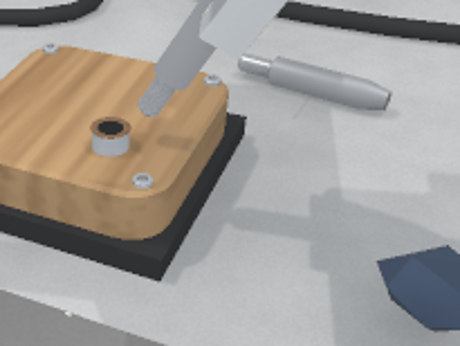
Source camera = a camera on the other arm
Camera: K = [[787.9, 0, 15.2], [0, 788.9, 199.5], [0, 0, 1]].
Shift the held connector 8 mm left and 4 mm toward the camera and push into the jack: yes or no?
No. Tilt the held connector's upper end 27° left and 7° away from the camera, pivoting on its tip. Then make that move, and guide it straight in.
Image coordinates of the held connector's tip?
(146, 110)
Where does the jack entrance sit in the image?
(110, 127)
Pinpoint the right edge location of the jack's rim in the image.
(123, 128)
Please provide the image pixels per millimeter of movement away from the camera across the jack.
2.3
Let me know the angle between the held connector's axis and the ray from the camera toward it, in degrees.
58°
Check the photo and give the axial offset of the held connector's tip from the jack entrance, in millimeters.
3 mm
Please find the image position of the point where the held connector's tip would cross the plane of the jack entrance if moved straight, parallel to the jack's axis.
(145, 120)
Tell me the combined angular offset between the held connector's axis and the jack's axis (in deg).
28°
